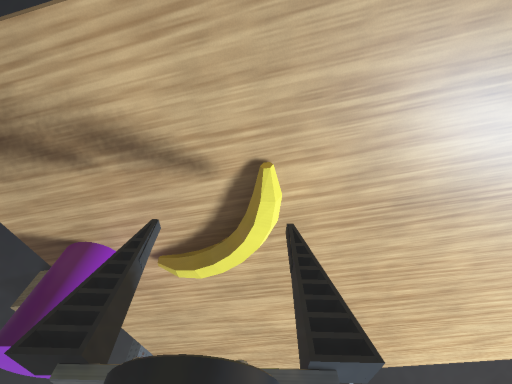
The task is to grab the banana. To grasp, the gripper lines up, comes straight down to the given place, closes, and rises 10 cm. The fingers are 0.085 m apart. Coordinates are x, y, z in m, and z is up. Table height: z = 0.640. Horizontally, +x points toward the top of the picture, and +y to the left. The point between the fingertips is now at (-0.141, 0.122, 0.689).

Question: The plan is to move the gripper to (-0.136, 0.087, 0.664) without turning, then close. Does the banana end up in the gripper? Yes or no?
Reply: No

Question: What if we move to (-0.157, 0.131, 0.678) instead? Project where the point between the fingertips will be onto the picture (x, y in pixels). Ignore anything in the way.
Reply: (213, 230)
